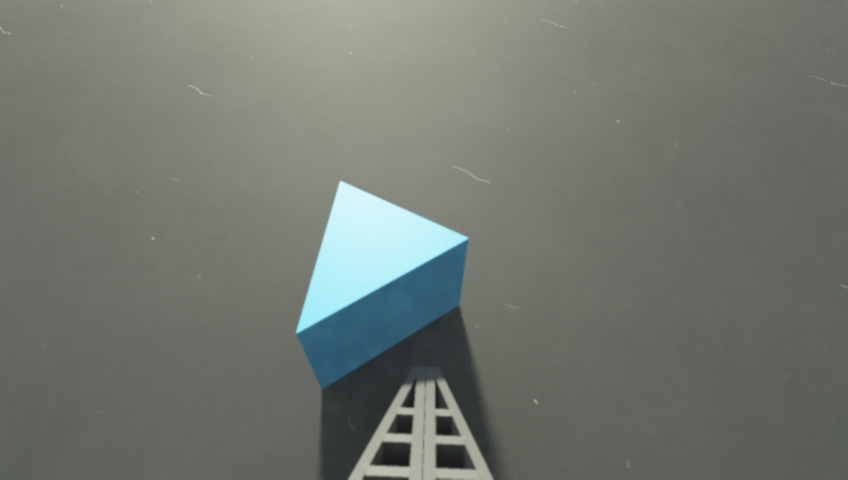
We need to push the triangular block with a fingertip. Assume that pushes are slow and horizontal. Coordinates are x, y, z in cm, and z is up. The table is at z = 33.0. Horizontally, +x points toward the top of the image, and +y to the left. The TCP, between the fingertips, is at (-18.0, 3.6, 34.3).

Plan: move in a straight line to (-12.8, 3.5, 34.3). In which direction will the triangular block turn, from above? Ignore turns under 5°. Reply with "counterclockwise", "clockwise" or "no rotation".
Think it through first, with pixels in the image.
The push goes from (425, 382) to (427, 254).
In the image, it goes mostly up.
The center of mass is at (375, 280). Projected to the push's height, it's at (377, 293).
The push's line passes right of the center of mass.
Pushing up, right of the center of mass, turns it counterclockwise.
Answer: counterclockwise
